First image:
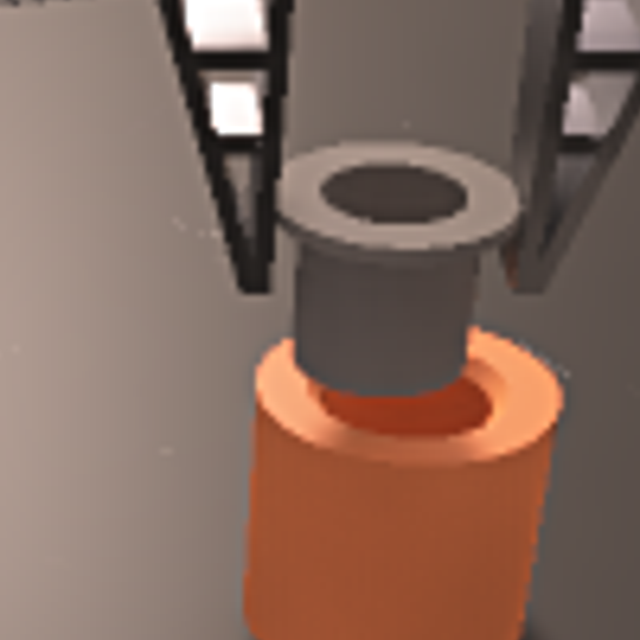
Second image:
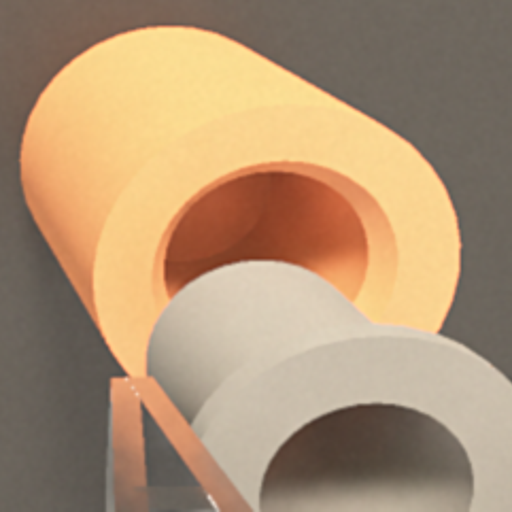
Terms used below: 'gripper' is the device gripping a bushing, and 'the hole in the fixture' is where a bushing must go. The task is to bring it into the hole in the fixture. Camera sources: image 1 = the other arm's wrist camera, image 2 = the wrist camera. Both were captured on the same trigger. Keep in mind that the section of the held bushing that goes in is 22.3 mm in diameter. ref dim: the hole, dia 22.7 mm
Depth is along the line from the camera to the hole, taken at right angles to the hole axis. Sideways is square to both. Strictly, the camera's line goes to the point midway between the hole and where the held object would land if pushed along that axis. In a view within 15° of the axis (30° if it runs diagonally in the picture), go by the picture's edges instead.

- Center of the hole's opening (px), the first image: (407, 387)
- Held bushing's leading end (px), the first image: (377, 355)
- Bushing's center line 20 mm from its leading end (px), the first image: (394, 198)
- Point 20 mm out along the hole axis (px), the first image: (424, 238)
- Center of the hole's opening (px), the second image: (273, 272)
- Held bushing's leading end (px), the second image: (252, 357)
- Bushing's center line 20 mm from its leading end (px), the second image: (361, 489)
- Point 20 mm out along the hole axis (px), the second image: (380, 377)
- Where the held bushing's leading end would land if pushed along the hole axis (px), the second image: (221, 319)
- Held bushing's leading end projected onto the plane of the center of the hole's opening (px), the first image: (372, 409)

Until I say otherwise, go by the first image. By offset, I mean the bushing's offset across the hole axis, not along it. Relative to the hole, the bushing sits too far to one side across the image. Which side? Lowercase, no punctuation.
left

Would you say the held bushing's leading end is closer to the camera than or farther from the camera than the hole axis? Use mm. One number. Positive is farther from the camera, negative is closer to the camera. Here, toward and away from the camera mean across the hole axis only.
-6.6
